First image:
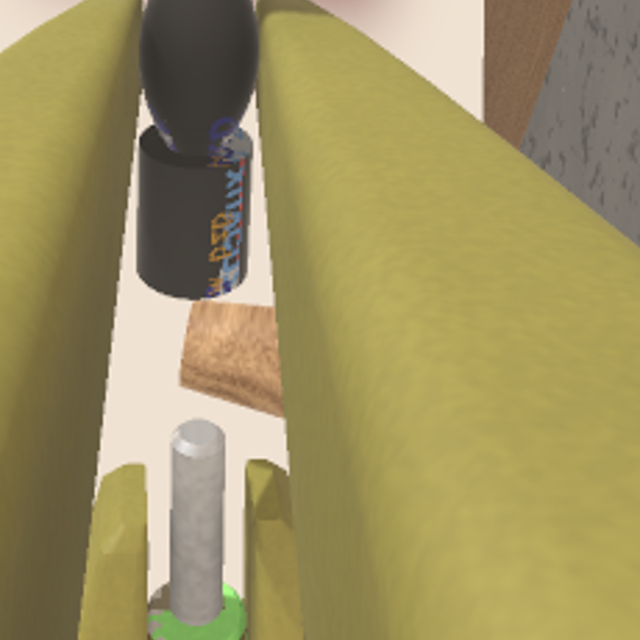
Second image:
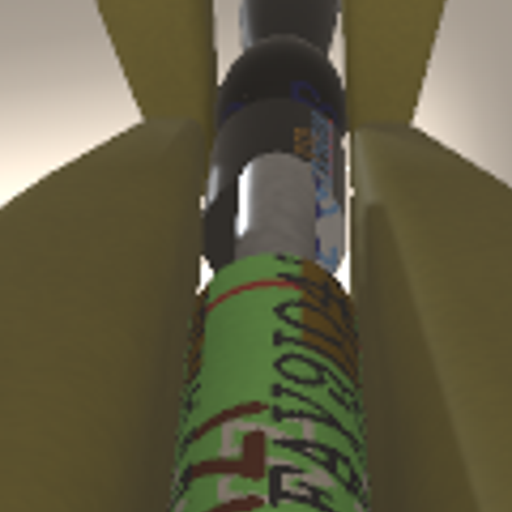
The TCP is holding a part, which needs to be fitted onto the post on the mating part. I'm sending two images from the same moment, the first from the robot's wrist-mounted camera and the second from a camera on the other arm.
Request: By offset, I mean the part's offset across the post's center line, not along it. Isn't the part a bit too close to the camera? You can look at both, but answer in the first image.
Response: No

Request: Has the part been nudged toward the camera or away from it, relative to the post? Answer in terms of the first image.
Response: Away from it

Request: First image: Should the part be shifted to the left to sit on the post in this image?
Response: No

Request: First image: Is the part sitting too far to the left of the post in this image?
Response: Yes

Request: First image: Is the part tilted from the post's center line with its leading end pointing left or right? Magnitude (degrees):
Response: Left, 1.0°
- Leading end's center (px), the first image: (191,269)
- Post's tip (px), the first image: (198,431)
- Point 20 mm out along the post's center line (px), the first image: (201,240)
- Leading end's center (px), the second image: (274,239)
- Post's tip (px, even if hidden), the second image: (277,182)
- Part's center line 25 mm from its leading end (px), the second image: (282,109)
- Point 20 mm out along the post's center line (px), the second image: (279,76)
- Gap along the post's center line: 11.1 mm
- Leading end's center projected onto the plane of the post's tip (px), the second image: (272,310)
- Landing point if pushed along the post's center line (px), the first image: (190,366)

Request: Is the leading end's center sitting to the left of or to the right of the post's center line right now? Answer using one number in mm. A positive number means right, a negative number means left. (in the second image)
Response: -0.1
